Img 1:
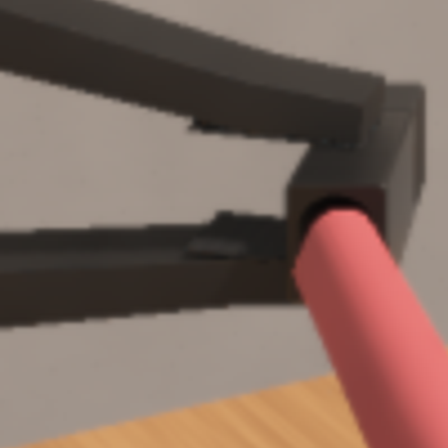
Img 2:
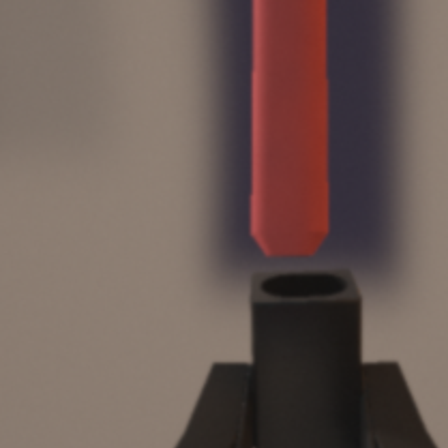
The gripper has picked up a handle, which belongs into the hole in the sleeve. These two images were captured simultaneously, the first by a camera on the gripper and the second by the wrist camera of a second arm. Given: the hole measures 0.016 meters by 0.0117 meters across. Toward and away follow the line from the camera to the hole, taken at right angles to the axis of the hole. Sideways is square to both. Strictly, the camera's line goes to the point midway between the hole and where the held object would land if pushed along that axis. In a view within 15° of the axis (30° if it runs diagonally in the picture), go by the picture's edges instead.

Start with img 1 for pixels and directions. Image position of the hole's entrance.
x=337, y=245

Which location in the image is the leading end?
x=329, y=244

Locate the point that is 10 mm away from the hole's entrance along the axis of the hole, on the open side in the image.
x=325, y=272

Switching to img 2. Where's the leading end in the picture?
x=289, y=255

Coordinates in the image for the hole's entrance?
x=304, y=284

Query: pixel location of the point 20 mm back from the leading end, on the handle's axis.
x=289, y=146

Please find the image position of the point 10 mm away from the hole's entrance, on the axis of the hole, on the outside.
x=303, y=232

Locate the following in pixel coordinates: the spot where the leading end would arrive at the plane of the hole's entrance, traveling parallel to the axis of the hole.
x=290, y=285

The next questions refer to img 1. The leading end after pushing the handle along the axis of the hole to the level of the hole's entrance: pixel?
x=335, y=229

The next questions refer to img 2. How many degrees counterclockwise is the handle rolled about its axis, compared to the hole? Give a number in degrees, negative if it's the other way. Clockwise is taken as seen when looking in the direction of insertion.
-26

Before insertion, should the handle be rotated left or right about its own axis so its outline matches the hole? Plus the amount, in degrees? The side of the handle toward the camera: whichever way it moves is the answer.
26° right

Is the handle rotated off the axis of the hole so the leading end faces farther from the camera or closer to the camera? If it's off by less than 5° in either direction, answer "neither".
Closer

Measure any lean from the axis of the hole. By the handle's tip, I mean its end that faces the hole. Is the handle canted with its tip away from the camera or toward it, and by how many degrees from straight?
Tip toward the camera, 21°

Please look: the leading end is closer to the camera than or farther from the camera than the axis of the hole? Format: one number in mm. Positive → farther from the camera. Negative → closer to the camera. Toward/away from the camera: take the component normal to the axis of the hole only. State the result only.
-0.3

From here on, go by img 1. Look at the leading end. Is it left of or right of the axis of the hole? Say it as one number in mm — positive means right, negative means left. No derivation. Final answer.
-1.1

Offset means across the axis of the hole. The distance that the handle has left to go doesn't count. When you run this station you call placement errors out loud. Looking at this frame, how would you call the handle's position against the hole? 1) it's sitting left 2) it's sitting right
1
